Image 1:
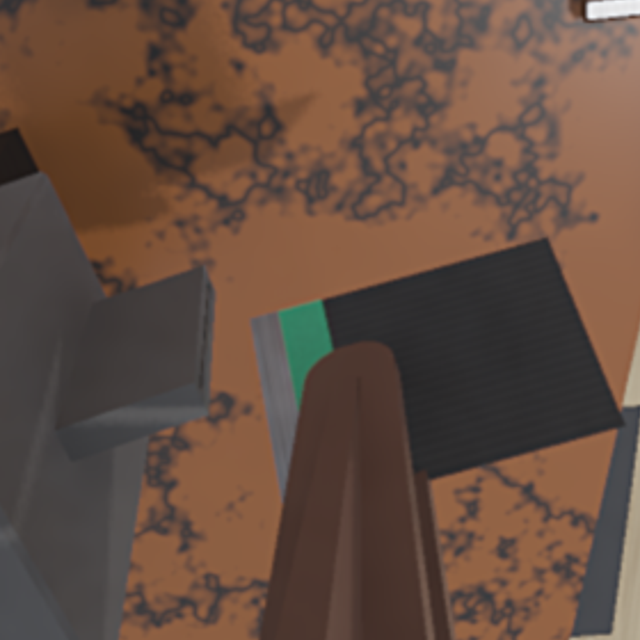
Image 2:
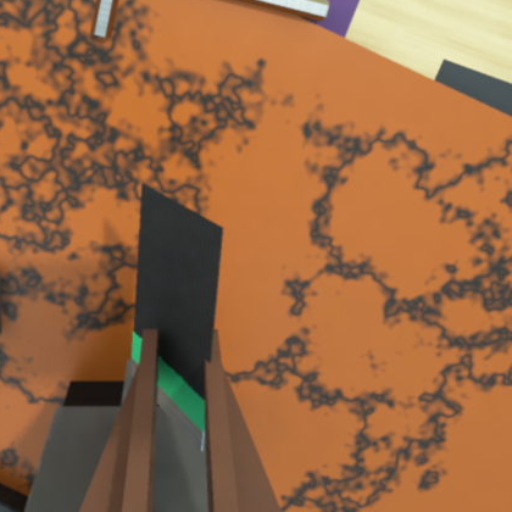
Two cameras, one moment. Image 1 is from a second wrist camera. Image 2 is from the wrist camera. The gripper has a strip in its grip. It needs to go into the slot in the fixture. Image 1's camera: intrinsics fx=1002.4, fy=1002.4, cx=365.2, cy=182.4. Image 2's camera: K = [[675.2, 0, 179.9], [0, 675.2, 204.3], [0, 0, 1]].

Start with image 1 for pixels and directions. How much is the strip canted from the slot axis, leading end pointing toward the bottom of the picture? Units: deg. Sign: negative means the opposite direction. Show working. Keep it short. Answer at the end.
Leading end at (266, 413)
30 mm back along its center line: (494, 350)
If it were straight, that would be at (490, 336)
The difference has a component of 14.5 px toward the bottom of the picture
At about 8.02 px/mm, that's 14.5 / 8.02 = 1.8 mm
Its tail end leans asin(1.8 / 30) = 3° that way, so its leading end points toward the top of the picture
Final answer: -3

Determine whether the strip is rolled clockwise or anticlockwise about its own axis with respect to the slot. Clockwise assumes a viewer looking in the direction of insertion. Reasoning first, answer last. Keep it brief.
Across its leading end, its midline runs from (250, 324) to (284, 515)
Matched to the slot, that would run from (264, 358) to (268, 480)
So it's rolled about 30° anticlockwise
Final answer: anticlockwise

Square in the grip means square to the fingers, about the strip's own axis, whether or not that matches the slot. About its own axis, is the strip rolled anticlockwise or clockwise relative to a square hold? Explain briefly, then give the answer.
Across its leading end, its midline runs from (250, 324) to (284, 515)
Square in the fingers, that would run from (264, 358) to (268, 480)
So it's rolled about 30° anticlockwise
Final answer: anticlockwise

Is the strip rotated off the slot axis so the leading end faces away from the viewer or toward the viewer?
toward

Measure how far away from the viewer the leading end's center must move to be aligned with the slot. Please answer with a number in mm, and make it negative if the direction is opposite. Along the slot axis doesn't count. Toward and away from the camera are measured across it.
+8.1
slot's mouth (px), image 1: (206, 331)
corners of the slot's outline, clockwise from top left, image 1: (208, 282), (210, 287), (203, 391), (200, 385)
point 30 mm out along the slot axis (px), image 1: (413, 260)
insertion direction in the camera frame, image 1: [-0.94, 0.33, 0.01]
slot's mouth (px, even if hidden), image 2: (133, 397)
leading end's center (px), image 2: (163, 409)
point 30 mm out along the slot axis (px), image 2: (130, 268)
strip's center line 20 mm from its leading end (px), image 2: (170, 315)
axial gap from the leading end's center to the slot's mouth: 5.9 mm
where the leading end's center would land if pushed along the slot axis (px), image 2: (164, 435)
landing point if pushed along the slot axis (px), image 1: (222, 428)
